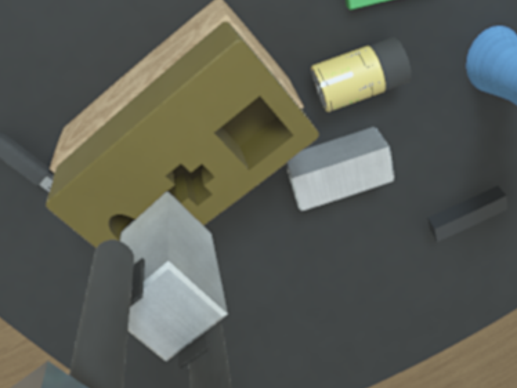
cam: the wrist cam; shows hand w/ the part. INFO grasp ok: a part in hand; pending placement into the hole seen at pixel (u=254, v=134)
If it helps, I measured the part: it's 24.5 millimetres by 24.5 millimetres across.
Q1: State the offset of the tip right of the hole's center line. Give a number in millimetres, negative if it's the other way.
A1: -44.4

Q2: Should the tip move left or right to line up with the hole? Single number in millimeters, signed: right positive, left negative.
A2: +44.4

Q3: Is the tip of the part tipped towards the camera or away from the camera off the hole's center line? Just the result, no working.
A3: away

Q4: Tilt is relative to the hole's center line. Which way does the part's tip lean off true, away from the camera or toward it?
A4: Away

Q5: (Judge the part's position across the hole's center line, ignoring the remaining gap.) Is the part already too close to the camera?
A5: No

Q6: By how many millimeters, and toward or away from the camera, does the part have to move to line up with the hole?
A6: 17.0 mm toward the camera.

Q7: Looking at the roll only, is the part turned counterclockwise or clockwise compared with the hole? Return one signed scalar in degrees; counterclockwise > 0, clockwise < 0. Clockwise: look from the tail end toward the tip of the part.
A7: +2

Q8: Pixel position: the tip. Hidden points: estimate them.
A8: (166, 232)

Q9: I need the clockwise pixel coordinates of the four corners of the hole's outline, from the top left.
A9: (213, 132), (260, 95), (293, 135), (249, 170)

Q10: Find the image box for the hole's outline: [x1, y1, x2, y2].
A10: [213, 95, 293, 170]

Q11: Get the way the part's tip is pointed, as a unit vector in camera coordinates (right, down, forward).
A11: [0.00, -0.25, 0.97]

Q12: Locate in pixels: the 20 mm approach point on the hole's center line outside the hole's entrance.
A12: (265, 156)

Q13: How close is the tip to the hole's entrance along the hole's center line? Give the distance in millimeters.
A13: 29.0 mm

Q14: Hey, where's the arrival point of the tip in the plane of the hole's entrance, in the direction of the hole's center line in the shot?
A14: (163, 193)

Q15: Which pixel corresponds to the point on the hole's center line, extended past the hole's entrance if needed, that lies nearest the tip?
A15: (270, 167)
